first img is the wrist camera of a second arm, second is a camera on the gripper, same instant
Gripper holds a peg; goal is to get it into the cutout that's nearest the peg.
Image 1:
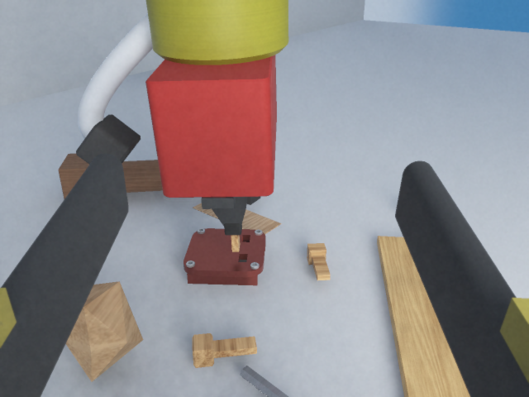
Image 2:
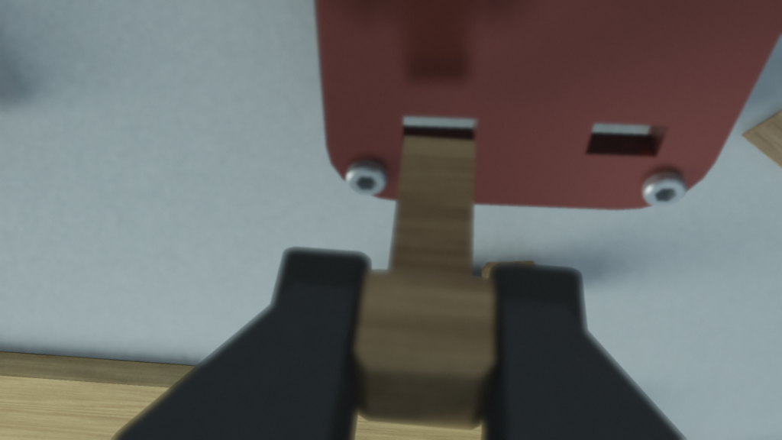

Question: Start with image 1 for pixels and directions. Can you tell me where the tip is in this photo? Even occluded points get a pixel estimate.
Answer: (236, 248)
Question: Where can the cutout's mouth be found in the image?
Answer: (243, 257)
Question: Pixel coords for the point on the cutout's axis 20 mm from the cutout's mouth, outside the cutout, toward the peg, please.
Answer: (242, 231)
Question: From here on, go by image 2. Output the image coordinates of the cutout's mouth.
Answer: (439, 133)
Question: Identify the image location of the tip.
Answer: (438, 150)
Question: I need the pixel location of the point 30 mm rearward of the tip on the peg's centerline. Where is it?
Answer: (422, 371)
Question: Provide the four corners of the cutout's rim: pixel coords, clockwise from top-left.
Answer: (403, 116), (477, 119), (473, 150), (402, 147)
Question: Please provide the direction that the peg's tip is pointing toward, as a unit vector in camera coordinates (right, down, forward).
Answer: [0.09, -0.74, 0.66]
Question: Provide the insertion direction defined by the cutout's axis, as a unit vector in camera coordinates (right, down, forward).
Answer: [0.04, -0.77, 0.64]
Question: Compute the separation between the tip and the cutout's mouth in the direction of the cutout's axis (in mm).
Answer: 7.5 mm
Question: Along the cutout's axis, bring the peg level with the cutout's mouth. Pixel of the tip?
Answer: (438, 108)
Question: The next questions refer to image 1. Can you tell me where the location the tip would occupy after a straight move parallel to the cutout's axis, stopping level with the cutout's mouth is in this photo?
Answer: (236, 258)
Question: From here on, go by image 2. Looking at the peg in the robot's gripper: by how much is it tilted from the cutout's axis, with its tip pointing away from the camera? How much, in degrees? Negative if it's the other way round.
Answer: 2
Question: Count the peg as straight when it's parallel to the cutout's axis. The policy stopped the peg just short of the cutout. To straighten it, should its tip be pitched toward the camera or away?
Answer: Its tip should be pitched toward the camera.
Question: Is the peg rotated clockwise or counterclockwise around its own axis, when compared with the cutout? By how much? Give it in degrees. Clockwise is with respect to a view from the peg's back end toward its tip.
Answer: Counterclockwise, 1°
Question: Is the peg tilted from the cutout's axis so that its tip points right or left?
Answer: Right
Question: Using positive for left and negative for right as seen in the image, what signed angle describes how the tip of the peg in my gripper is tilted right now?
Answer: -3°
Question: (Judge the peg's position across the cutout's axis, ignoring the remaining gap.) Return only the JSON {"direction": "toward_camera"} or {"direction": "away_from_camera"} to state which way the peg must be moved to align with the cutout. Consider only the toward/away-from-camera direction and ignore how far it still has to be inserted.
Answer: {"direction": "away_from_camera"}
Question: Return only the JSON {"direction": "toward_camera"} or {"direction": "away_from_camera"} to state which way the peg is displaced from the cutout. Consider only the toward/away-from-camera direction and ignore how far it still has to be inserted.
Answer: {"direction": "toward_camera"}
